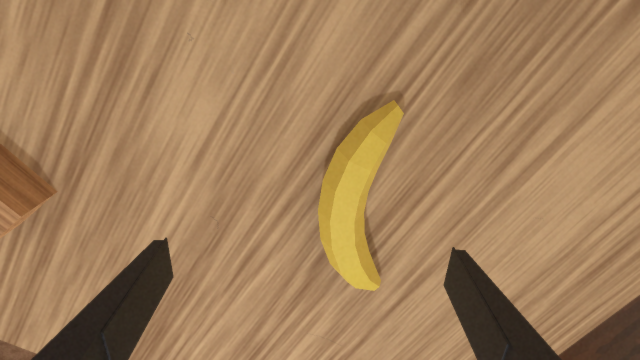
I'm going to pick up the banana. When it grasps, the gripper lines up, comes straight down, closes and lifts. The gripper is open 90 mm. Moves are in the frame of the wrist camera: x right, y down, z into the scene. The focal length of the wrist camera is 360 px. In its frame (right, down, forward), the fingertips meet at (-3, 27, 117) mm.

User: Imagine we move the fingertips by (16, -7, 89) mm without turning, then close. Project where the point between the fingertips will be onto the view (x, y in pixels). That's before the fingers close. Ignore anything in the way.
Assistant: (342, 215)

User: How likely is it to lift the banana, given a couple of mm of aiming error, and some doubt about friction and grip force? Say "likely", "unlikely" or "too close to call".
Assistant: too close to call

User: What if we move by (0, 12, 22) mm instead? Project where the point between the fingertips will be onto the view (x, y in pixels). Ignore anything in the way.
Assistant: (311, 281)

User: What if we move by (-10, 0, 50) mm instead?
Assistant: (292, 237)

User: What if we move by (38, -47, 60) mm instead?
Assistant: (391, 138)

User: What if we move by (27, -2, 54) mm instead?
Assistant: (369, 233)
